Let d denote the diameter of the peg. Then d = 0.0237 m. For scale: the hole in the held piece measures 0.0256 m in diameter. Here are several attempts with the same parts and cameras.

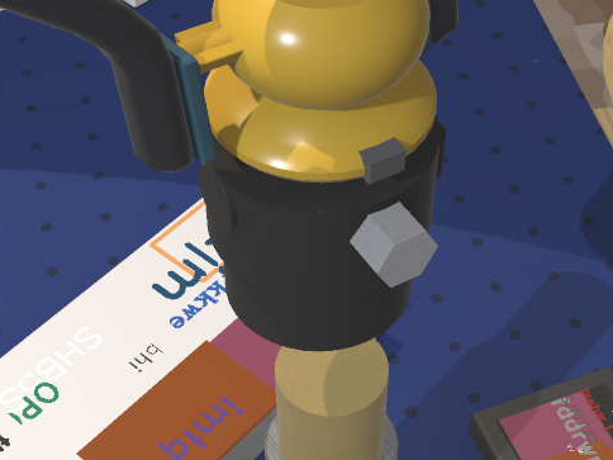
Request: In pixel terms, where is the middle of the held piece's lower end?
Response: (318, 279)
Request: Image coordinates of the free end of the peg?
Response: (331, 368)
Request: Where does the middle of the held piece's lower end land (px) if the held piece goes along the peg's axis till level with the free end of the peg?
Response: (319, 371)

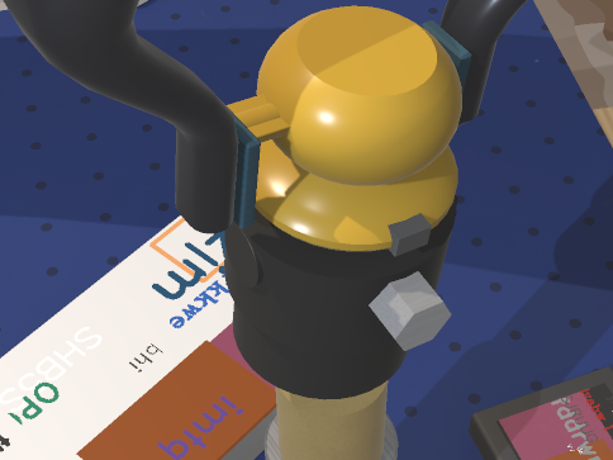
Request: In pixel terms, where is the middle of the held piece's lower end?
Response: (321, 327)
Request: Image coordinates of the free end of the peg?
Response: (331, 368)
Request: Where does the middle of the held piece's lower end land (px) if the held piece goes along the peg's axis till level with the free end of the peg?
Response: (321, 374)

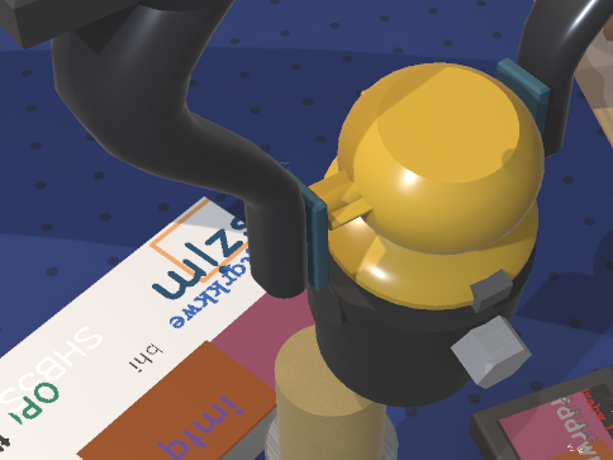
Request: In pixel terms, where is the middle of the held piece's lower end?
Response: (401, 328)
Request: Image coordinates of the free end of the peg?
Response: (331, 368)
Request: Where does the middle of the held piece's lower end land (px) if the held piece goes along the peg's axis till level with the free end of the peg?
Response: (399, 359)

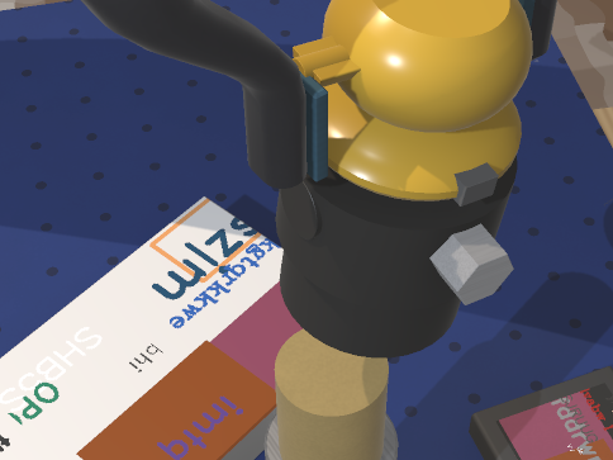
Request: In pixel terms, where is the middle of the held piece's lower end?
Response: (369, 286)
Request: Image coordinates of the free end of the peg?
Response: (331, 368)
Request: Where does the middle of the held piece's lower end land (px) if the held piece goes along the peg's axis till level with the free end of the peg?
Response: (366, 359)

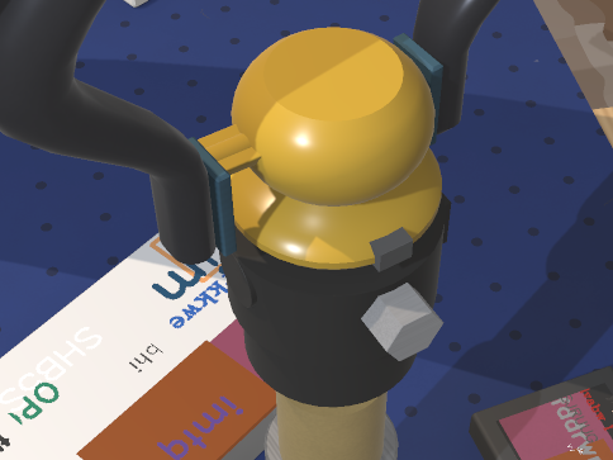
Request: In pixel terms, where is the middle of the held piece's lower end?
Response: (331, 334)
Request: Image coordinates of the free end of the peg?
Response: (331, 368)
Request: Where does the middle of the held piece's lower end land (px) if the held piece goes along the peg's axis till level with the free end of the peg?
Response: (331, 368)

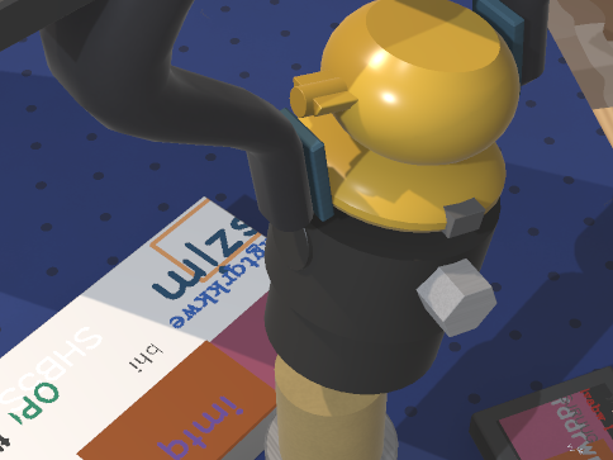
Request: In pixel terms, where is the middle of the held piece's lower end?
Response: (351, 327)
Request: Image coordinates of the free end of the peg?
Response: (331, 368)
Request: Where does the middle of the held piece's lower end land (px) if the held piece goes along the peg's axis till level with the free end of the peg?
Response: (350, 371)

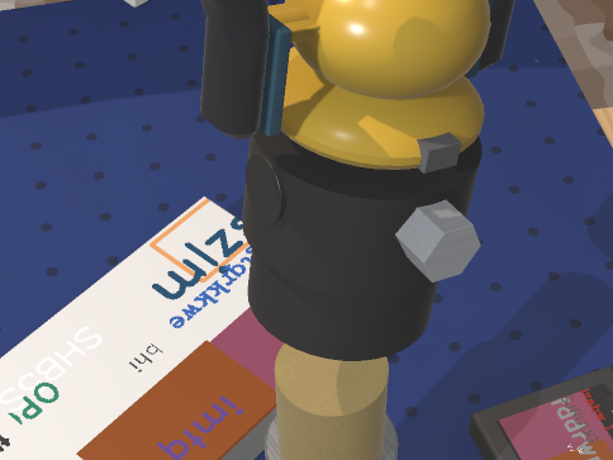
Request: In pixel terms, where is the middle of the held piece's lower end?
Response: (339, 299)
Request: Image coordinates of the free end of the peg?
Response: (331, 368)
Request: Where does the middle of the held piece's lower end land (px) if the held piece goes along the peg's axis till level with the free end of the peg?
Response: (338, 377)

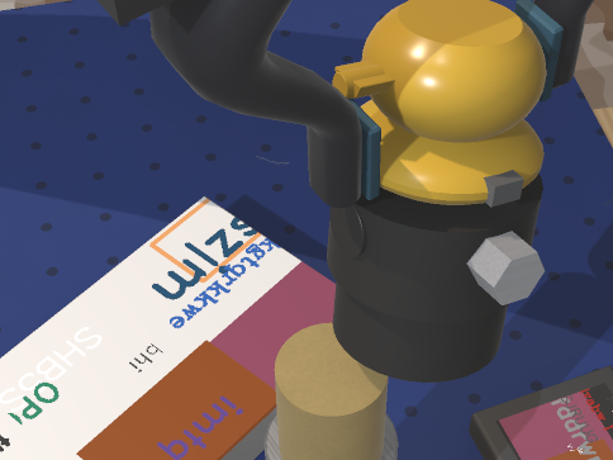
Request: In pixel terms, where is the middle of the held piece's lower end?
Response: (416, 328)
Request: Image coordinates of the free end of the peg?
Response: (331, 368)
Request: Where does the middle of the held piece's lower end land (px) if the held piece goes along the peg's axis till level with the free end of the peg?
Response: (415, 343)
